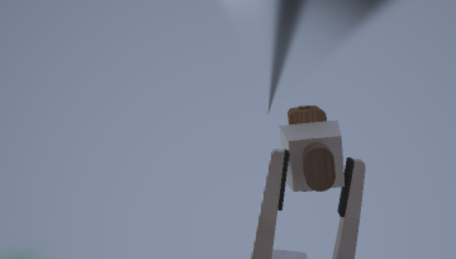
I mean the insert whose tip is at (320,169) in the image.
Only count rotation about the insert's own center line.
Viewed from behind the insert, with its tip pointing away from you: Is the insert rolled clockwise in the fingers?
yes
